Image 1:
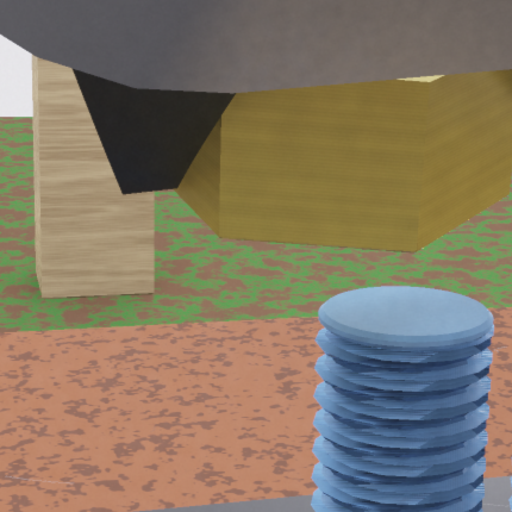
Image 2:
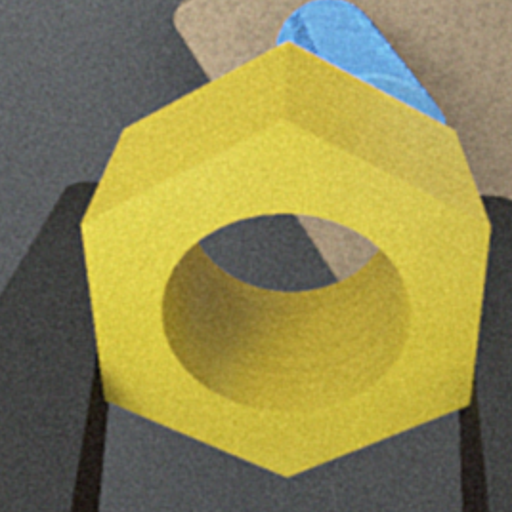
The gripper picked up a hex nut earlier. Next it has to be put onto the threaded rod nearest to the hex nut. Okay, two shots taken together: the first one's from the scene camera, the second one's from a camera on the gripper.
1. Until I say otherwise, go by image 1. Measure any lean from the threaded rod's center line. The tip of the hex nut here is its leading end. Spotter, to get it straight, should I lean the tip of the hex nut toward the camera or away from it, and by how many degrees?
Toward the camera, 9.7°
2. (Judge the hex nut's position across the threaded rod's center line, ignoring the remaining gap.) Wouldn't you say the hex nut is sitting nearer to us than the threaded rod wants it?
Yes
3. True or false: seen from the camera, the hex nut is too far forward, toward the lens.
True
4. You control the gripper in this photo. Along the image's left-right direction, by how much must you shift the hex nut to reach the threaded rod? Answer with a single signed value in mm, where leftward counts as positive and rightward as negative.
-10.2 mm
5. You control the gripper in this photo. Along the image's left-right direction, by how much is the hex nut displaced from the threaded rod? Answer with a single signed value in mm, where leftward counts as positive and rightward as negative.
+10.2 mm
